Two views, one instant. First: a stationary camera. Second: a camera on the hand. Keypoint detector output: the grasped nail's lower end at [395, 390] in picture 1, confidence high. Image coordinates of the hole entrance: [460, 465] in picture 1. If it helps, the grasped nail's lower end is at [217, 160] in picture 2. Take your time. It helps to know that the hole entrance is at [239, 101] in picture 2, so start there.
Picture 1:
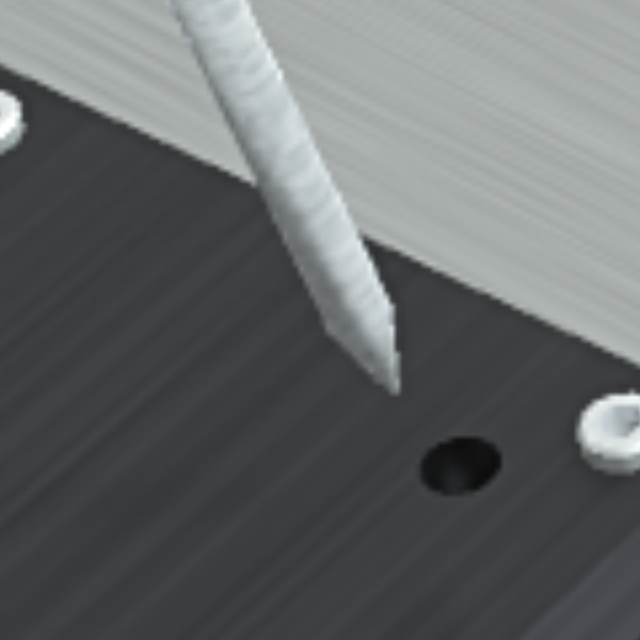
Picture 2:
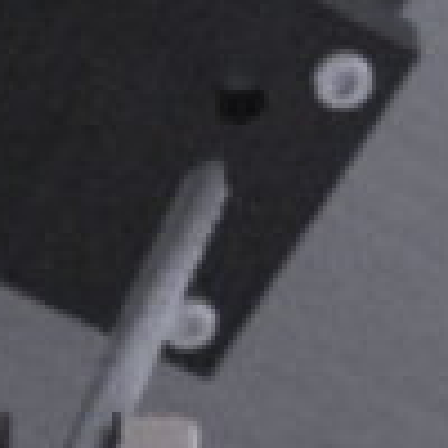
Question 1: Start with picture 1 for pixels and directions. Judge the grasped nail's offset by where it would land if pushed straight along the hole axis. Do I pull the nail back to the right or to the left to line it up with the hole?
right
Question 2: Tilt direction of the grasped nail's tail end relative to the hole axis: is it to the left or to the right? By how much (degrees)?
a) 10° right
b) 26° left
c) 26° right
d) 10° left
d
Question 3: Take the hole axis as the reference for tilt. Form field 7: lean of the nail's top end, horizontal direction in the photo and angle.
Left, 10°
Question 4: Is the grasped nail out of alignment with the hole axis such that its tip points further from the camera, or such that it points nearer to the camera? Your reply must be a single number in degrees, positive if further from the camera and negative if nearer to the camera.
-5
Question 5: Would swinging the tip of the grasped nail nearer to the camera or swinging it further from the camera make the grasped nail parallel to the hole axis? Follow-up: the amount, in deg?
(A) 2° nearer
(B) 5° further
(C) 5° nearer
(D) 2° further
B
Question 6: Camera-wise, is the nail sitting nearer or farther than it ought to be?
nearer
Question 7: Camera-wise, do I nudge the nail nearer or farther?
farther
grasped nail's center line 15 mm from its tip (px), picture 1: [303, 200]
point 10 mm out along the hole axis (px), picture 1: [433, 342]
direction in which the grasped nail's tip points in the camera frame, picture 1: [0.28, 0.78, 0.56]
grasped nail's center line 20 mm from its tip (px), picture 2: [170, 265]
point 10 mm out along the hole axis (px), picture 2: [240, 147]
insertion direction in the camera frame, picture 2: [-0.01, -0.46, 0.89]
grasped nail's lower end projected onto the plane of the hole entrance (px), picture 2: [216, 122]
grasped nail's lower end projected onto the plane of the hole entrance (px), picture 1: [417, 491]
